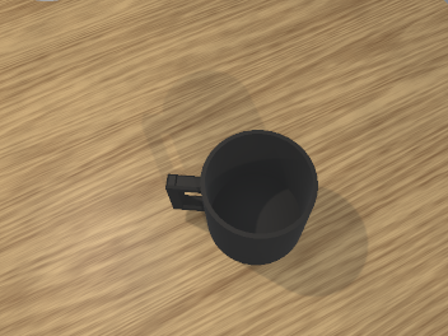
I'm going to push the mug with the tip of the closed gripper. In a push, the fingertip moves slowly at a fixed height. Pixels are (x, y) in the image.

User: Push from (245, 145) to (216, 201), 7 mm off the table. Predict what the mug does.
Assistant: It slides, and turns counterclockwise by about 30° (seen from above).
